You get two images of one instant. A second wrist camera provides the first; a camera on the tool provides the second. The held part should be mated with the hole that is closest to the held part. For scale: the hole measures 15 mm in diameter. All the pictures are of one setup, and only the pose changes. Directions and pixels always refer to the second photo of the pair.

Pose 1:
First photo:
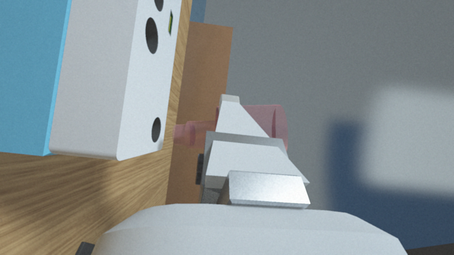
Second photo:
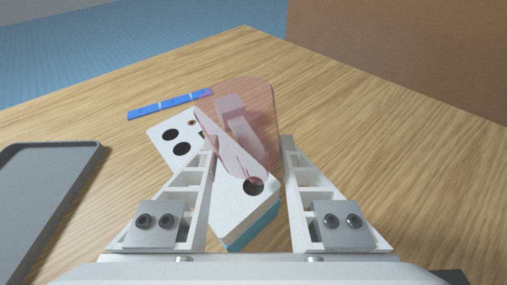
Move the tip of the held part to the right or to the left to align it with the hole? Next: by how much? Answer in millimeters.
4.3 mm left

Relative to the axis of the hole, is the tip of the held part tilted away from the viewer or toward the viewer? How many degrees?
2° toward
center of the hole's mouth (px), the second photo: [253, 185]
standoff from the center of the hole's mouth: 10.9 mm

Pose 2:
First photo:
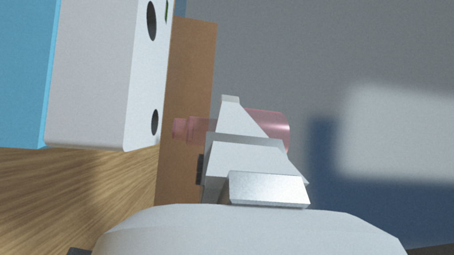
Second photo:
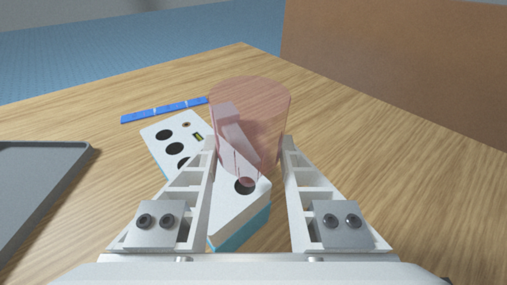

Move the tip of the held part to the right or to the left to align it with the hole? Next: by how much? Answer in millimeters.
2.6 mm left

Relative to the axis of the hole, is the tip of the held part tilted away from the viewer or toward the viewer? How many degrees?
1° away
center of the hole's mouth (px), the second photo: [244, 185]
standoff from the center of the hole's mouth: 10.9 mm

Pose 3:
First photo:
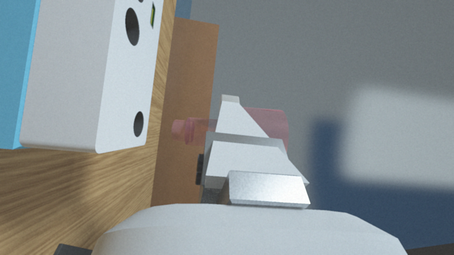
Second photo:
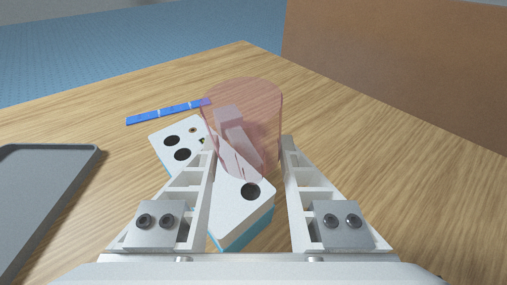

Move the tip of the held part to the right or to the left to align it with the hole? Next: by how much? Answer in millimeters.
2.0 mm left

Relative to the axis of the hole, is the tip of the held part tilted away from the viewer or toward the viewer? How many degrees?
3° away
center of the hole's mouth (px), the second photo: [250, 191]
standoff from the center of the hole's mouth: 20.8 mm

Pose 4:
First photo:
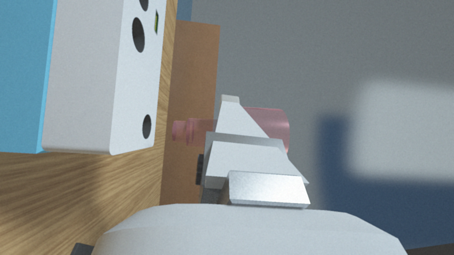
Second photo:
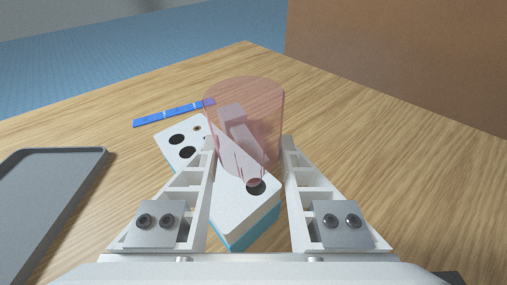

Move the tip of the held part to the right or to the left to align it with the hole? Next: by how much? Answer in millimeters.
2.4 mm right

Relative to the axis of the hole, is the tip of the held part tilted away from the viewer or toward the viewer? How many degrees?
0°
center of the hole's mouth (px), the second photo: [255, 186]
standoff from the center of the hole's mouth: 17.8 mm
